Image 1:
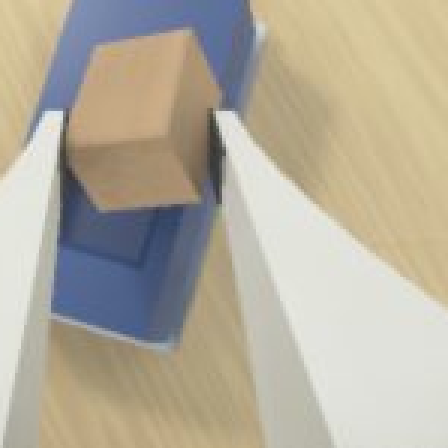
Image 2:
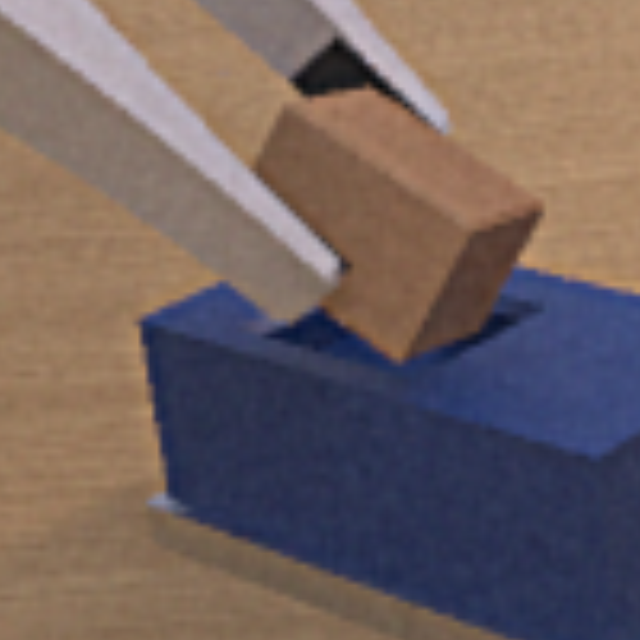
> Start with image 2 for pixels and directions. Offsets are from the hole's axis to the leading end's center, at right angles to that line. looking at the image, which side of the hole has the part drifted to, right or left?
left
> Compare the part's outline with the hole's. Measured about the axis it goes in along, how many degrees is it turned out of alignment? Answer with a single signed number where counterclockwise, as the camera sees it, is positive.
+14 degrees
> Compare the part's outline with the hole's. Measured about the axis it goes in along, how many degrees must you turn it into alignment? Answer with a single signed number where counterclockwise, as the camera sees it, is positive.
-14 degrees
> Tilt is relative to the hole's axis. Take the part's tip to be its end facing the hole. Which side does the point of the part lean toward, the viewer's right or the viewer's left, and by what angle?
The viewer's left, 32°
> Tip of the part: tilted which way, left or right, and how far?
32° to the left
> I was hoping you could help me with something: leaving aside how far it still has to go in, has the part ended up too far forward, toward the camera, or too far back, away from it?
forward
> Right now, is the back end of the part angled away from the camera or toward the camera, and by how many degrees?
Toward the camera, 5 degrees
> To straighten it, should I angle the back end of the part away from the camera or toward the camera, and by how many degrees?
Away from the camera, 5 degrees
